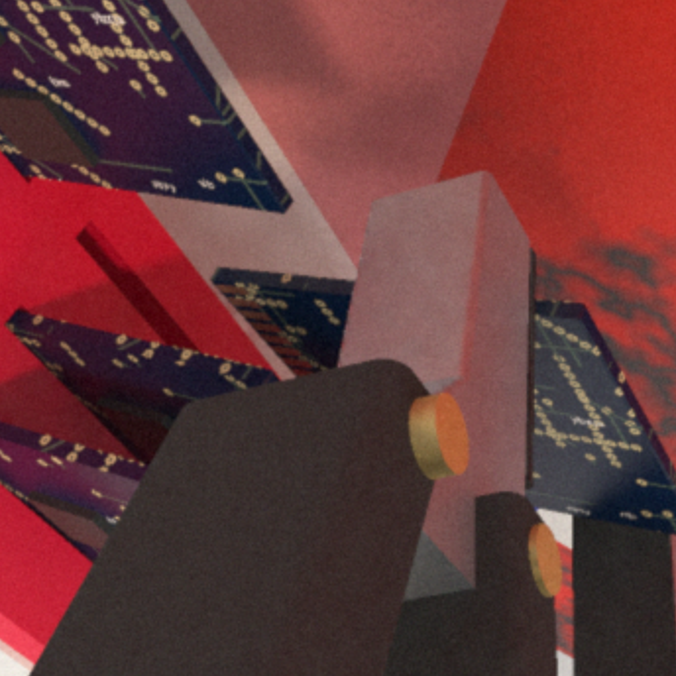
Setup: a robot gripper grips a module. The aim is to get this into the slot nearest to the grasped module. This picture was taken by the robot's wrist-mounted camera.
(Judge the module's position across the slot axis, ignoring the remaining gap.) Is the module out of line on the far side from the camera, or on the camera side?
On the camera side, 1.9 mm.

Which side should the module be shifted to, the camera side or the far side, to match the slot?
The far side, 1.9 mm.

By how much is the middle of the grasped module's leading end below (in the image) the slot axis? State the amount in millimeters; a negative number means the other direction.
1.2

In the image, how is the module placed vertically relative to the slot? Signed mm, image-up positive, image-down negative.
-1.2 mm

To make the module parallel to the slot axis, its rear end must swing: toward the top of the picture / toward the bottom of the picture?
down

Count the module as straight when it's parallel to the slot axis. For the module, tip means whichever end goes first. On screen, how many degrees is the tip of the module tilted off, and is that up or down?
3°, down

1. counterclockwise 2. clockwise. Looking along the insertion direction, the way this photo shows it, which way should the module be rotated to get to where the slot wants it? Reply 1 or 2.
2

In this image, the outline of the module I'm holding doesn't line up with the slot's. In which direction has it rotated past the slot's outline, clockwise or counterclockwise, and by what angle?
Counterclockwise, 3°.

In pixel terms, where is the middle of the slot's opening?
(178, 341)

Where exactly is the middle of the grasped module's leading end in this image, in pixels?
(308, 383)

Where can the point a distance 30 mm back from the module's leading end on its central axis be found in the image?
(558, 421)

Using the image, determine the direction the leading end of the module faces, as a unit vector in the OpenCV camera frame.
[-0.87, -0.09, 0.49]

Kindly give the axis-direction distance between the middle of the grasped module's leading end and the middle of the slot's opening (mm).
21.6 mm

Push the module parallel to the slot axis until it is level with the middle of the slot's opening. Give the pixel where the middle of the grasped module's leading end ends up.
(163, 349)
